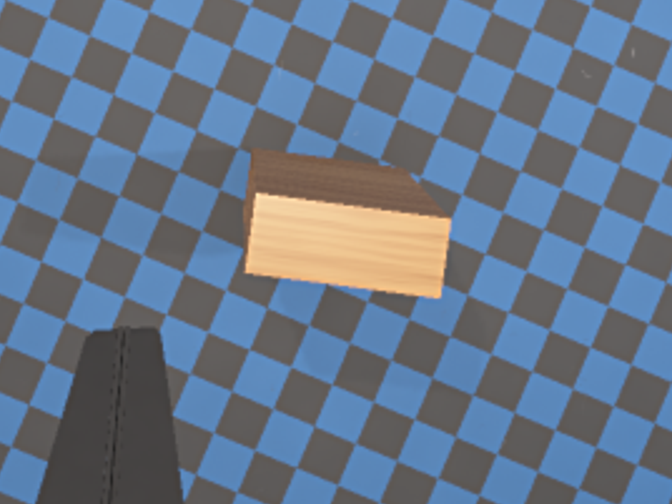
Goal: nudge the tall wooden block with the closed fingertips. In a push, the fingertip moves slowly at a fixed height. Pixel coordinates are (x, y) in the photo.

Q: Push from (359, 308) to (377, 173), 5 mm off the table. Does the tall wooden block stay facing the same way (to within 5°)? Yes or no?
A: No
